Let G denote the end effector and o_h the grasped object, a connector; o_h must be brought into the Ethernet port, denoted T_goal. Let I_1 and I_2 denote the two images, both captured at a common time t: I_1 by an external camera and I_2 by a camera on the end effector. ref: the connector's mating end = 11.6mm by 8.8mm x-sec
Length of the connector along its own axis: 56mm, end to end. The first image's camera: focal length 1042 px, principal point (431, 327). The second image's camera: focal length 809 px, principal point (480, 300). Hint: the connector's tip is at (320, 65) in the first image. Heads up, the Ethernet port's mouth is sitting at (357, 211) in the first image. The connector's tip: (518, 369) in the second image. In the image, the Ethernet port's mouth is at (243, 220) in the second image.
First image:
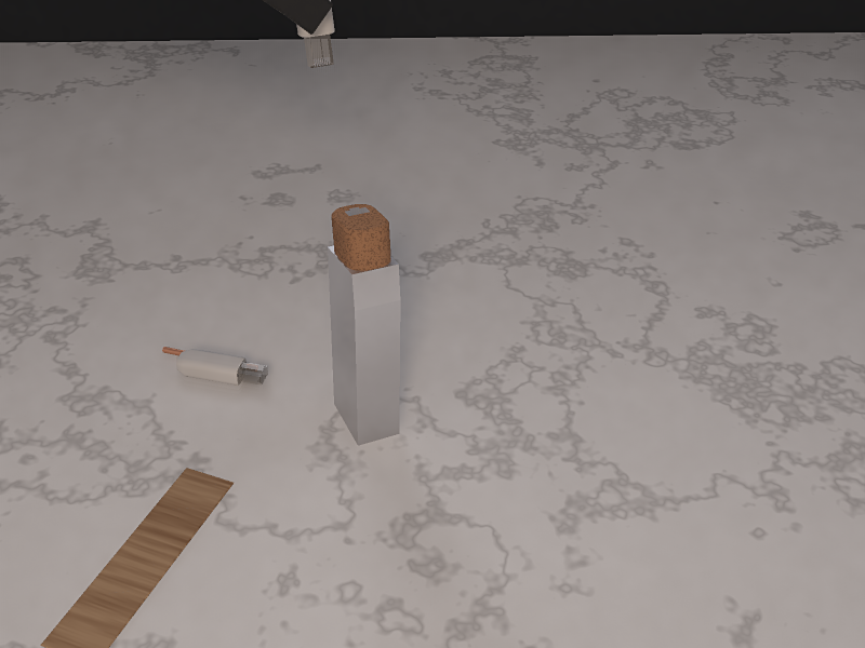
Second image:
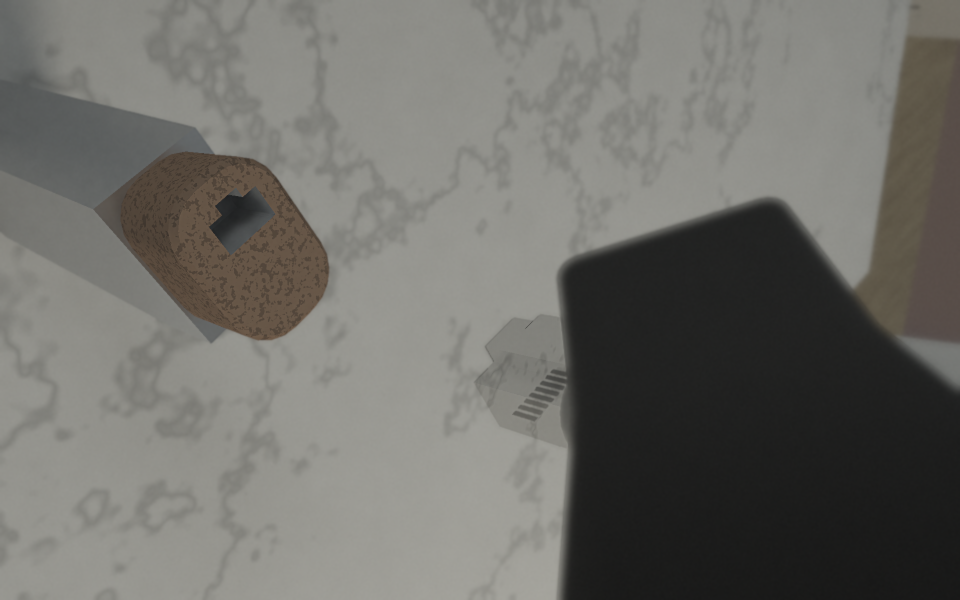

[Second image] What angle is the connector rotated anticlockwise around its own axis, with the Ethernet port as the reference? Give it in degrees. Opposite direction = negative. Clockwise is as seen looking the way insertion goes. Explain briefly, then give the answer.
Across its leading end, its midline runs from (485, 404) to (549, 335)
Matched to the Ethernet port, that would run from (487, 407) to (547, 332)
So it's rolled about 5° clockwise
Final answer: -5
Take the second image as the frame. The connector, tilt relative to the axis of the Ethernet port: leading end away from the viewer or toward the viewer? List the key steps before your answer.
Leading end at (518, 369)
10 mm back along its center line: (584, 385)
If it were straight, that would be at (590, 391)
The difference has a component of 6.1 px toward the viewer
At about 5.7 px/mm, that's 6.1 / 5.7 = 1.1 mm
Its rear end leans asin(1.1 / 10) = 6° that way, so its leading end points away from the viewer
Final answer: Away
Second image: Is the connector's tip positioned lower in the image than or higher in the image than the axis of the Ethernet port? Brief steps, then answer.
Leading end at (518, 369), Ethernet port at (243, 220)
Gap along the axis ≈ 80.4 mm
Pushed straight in, it lands at (189, 267)
Its miss has a component of 58.5 px toward the bottom of the picture
Scale that way ≈ 5.45 px/mm
Offset = 58.5 / 5.45 = 10.7 mm
Final answer: Lower
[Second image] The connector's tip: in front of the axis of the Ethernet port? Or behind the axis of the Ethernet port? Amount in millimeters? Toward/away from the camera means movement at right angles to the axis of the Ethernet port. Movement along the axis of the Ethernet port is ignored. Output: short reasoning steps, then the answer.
The second image: leading end at (518, 369), Ethernet port at (243, 220)
The first image: leading end at (320, 65), Ethernet port at (357, 211)
Let g be the gap along the axis, d the offset away from the second image's camera, and s the offset downward in the second image
s ≈ 10.7 mm
In the second image it looks 31.6 mm out along the axis: 0.49 g + 0.87 d - 0.06 s = 31.6
In the first image it looks 72.2 mm out along the axis: 0.92 g - 0.23 d - 0.32 s = 72.2
Solving: g = 80.2 mm, d = -8.1 mm
Final answer: In front, 8.1 mm
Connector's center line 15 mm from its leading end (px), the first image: (316, 34)
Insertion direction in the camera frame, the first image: [0.03, 0.87, 0.50]
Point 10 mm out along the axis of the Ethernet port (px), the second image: (271, 226)
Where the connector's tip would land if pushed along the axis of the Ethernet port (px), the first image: (333, 216)
